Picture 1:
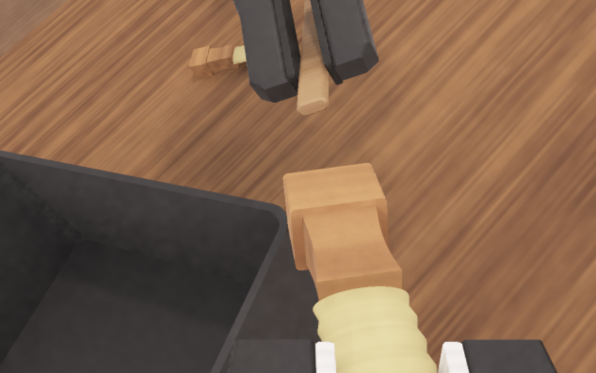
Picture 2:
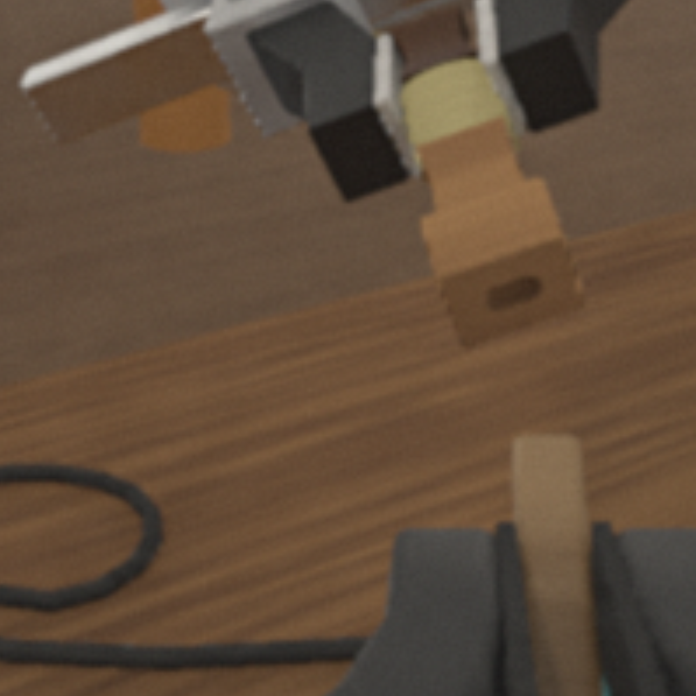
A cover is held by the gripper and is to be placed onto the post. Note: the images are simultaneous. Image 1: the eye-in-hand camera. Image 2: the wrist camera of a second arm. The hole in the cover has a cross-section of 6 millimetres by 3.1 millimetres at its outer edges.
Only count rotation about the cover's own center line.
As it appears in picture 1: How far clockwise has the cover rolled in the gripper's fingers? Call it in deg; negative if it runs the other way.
-5

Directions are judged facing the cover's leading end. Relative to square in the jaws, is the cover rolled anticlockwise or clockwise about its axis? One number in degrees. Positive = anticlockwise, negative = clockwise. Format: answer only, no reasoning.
-5
